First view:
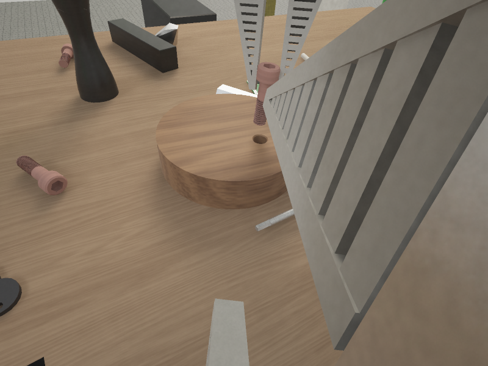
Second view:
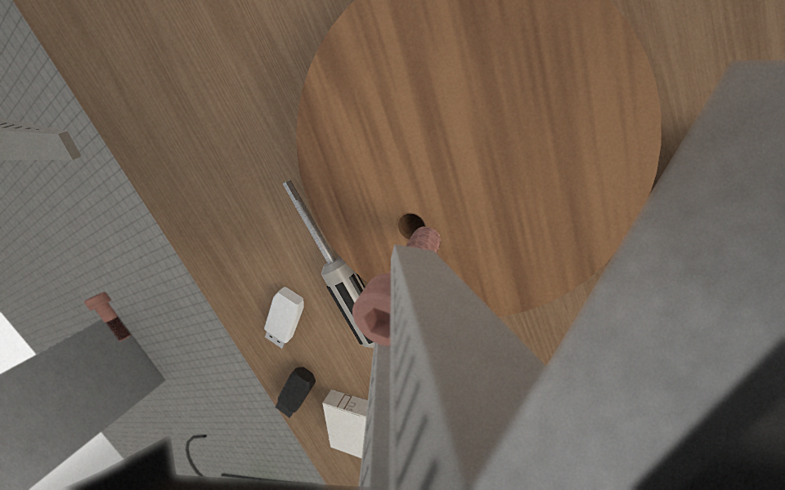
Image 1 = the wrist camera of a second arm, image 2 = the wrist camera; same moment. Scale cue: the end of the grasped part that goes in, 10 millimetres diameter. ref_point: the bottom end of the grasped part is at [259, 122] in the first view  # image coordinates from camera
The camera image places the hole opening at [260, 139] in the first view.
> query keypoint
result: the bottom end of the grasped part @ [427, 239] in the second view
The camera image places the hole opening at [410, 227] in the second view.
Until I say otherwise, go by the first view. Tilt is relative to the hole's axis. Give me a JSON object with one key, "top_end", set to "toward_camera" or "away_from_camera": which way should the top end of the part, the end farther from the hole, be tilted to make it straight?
{"top_end": "toward_camera"}
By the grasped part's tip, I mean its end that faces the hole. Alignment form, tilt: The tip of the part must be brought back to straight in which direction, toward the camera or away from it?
The tip must be brought back 2° away from the camera.
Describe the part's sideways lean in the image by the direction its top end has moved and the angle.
Right, 3°
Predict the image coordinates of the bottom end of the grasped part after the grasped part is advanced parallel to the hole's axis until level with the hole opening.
[258, 132]
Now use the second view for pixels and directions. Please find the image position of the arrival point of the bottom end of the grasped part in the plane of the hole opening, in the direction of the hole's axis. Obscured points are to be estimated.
[433, 229]
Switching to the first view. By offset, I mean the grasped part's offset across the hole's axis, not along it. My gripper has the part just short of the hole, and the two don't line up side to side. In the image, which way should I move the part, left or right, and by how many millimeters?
Right, 2.1 mm
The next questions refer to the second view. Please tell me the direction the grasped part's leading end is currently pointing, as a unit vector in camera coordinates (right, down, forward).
[0.32, -0.45, 0.83]
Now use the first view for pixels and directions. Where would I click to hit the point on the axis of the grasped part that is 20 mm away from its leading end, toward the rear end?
[263, 98]
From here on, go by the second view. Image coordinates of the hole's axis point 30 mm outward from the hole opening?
[379, 264]
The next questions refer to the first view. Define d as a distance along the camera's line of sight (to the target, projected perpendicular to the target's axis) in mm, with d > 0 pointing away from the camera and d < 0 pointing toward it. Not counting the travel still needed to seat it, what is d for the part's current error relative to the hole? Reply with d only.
8.5
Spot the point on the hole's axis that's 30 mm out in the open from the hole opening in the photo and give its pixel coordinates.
[264, 103]
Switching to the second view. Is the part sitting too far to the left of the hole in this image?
No
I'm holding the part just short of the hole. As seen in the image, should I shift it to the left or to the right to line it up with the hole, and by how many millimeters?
To the left, 8.8 mm
